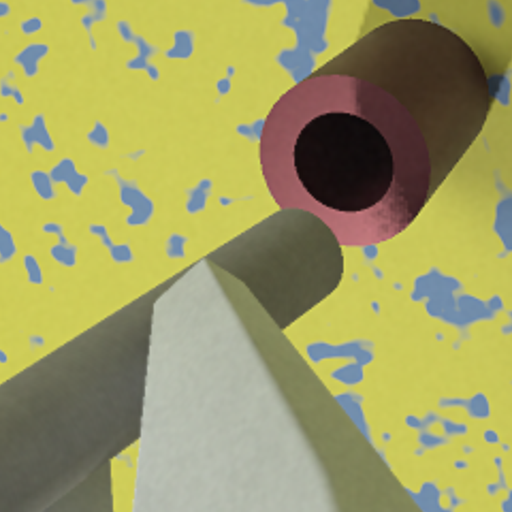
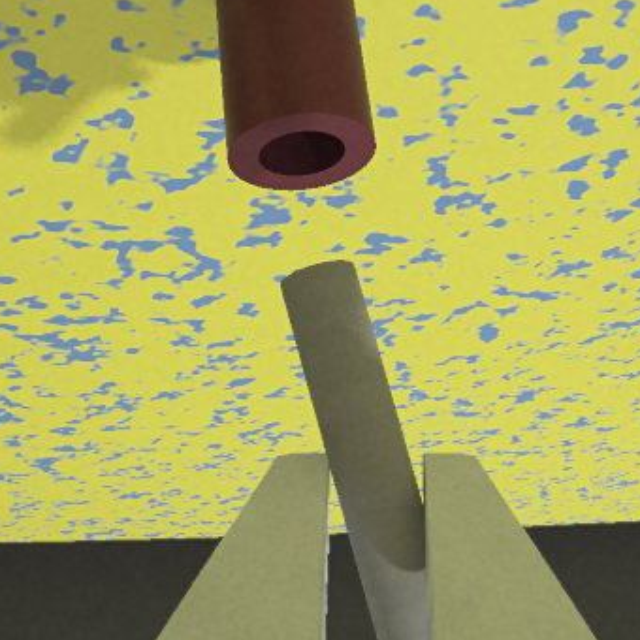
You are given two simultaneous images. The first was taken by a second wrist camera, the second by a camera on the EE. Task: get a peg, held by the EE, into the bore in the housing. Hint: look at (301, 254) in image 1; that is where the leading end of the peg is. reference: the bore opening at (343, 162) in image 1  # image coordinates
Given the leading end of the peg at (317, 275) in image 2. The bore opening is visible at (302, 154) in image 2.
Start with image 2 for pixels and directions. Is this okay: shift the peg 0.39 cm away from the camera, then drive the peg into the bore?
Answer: Not yet. Swing the peg's back end 8° left and 7° towards the camera, pivoting on its tip. Then make that move, and push it straight in.

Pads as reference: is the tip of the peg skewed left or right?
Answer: Left
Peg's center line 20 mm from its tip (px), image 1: (190, 329)
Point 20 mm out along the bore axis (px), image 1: (284, 219)
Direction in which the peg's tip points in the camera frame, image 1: [0.63, -0.45, 0.64]
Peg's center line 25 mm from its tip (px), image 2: (366, 449)
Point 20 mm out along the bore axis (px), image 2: (316, 274)
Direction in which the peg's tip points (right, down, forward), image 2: [-0.27, -0.96, 0.11]
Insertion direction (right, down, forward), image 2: [-0.13, -0.96, 0.24]
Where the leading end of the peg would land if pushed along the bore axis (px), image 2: (301, 140)
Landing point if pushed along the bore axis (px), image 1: (363, 187)

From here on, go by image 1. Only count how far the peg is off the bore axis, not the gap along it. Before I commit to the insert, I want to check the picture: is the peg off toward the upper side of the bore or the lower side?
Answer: It's off toward the lower side in the picture.
